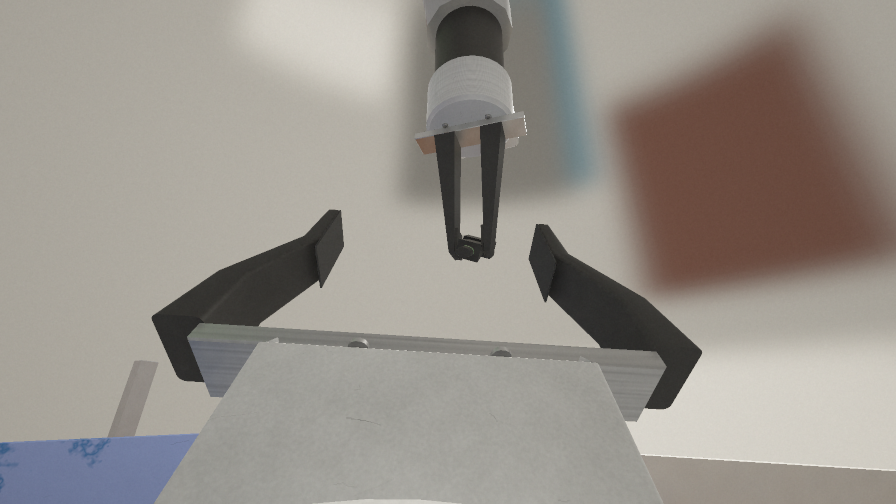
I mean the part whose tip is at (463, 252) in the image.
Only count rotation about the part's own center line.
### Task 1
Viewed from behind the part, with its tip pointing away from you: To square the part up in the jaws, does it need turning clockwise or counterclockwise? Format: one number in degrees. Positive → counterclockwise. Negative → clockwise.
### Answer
-20.8
